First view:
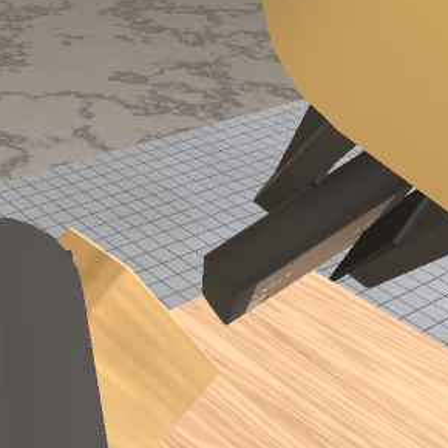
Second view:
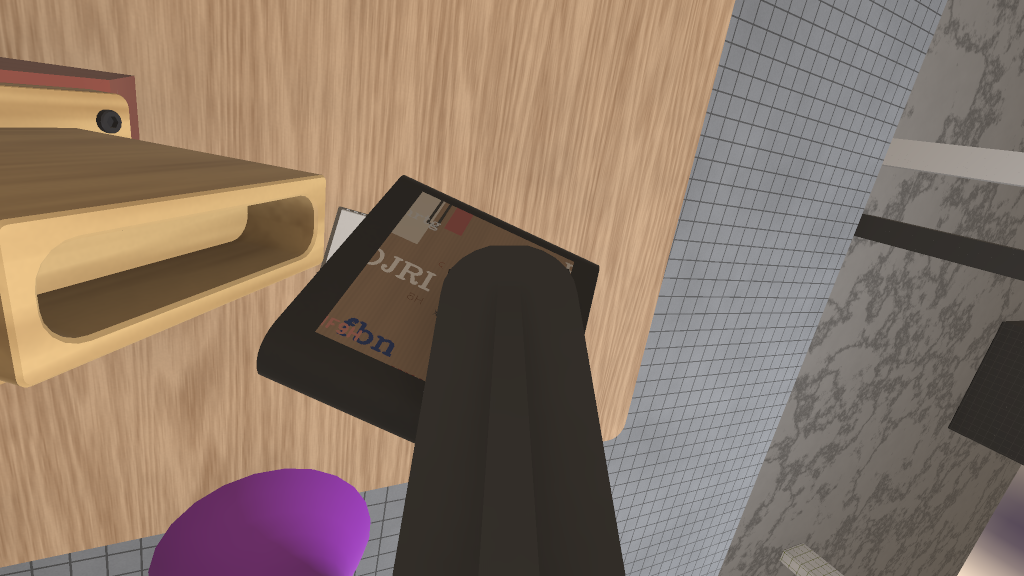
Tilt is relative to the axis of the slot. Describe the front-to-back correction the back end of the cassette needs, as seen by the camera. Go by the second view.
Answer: Leaning toward the camera
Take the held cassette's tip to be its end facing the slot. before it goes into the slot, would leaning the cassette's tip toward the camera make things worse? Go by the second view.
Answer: yes
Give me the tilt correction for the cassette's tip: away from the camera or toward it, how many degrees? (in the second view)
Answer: Away from the camera, 11.9°
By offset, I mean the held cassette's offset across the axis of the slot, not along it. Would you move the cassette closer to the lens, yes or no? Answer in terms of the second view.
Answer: Yes
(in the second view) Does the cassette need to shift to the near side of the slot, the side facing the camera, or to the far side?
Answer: near
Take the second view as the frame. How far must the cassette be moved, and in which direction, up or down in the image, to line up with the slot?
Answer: 2.8 mm down
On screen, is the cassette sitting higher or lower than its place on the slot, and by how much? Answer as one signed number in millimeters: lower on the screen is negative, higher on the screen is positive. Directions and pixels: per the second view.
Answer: +2.8 mm
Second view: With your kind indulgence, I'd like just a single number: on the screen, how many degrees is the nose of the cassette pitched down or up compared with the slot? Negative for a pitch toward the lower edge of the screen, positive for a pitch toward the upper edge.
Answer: +12.2°
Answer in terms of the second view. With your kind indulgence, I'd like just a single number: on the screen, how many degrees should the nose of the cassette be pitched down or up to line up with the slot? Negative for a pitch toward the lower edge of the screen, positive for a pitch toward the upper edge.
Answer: -12.2°
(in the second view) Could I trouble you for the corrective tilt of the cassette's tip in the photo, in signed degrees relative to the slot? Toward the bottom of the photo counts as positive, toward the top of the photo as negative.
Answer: +12.2°
